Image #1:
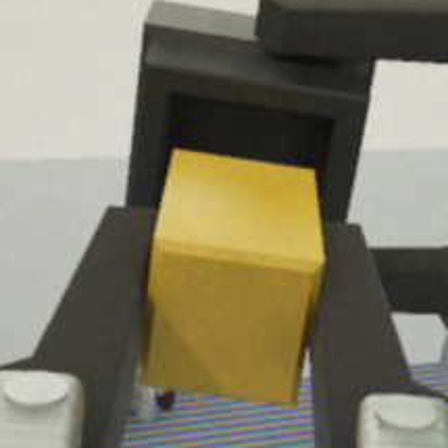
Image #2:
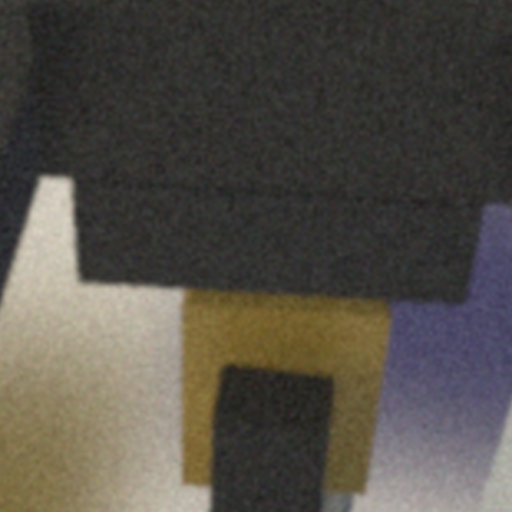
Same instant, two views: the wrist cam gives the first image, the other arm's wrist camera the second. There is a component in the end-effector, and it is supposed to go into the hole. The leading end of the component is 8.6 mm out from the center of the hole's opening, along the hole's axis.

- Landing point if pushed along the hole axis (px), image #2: x=297, y=150
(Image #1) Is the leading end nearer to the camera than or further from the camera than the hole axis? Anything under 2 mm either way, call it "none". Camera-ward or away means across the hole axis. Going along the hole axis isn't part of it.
none
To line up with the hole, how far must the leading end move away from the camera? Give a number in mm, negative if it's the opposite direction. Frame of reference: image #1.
-1.1
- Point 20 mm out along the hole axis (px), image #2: x=271, y=316
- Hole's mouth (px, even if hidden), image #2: x=281, y=155
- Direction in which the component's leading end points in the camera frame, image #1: [-0.02, -0.46, 0.89]
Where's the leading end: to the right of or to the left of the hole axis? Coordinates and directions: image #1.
Left
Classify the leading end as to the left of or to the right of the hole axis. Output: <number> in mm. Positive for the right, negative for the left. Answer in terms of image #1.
-0.7
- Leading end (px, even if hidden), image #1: x=234, y=222
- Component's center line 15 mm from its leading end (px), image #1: x=231, y=275
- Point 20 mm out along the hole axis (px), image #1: x=239, y=252
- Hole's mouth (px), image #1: x=242, y=188
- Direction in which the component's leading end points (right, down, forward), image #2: [0.09, -0.66, -0.74]
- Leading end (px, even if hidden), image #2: x=292, y=223
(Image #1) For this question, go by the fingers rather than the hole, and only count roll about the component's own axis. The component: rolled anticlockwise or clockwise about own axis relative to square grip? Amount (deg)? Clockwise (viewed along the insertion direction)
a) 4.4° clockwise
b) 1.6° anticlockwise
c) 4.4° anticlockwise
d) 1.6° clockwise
a
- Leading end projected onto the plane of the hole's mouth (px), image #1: x=236, y=196
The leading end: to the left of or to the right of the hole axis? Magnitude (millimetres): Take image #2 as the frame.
1.1 mm right
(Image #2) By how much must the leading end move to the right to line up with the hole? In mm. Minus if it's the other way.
-1.1
